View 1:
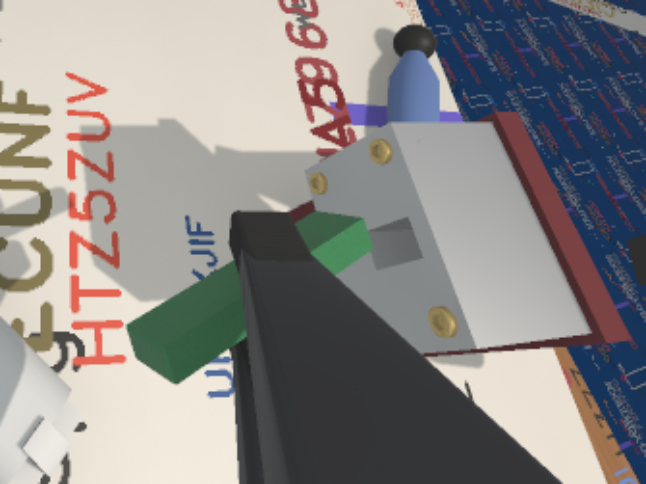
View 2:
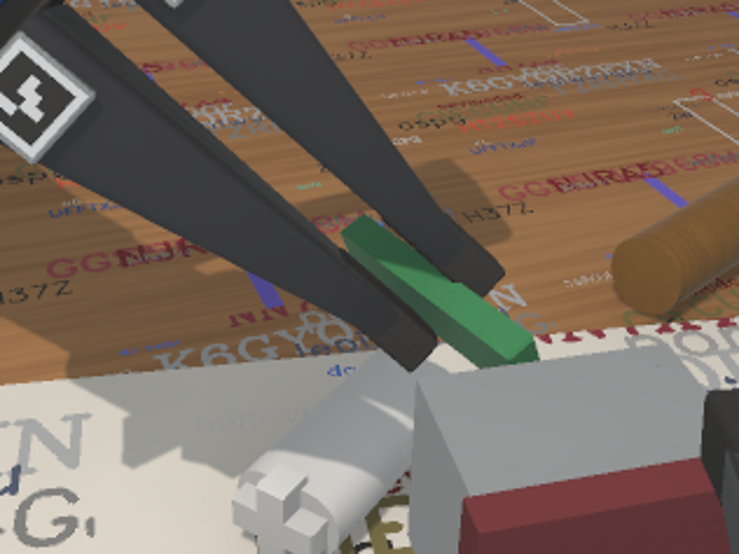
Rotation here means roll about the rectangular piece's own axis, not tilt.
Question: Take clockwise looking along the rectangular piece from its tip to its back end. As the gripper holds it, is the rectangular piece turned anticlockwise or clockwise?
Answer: Clockwise
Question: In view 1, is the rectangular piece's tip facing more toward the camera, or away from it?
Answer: Away
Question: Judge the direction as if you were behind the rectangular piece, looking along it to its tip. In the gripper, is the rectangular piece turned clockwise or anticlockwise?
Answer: Anticlockwise
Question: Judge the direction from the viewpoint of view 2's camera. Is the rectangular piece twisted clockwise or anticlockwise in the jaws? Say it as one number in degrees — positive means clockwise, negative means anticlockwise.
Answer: 22.4
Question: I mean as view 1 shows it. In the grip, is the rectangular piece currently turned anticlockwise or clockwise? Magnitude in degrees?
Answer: Anticlockwise, 22.4 deg
